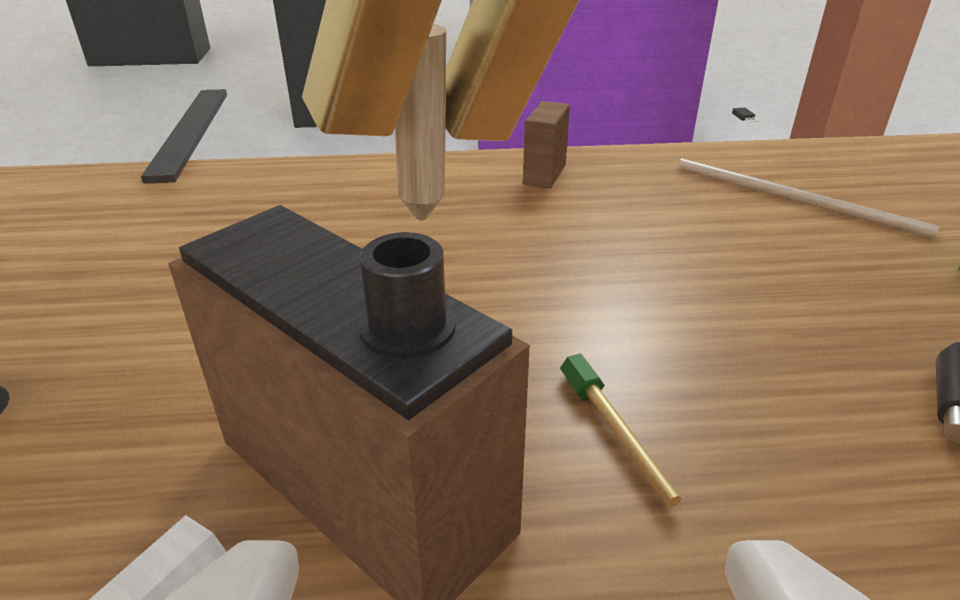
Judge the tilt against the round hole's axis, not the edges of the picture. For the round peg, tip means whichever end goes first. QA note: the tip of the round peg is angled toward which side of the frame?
Left

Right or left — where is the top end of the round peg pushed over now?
It is pushed over to the right.

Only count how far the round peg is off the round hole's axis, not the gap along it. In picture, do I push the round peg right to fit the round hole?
No

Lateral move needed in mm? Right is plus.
-4 mm

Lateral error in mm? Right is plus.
4 mm

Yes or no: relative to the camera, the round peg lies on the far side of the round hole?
Yes

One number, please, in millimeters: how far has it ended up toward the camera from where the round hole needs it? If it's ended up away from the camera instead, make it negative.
-6 mm

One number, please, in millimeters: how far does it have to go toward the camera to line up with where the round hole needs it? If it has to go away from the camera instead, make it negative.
+6 mm
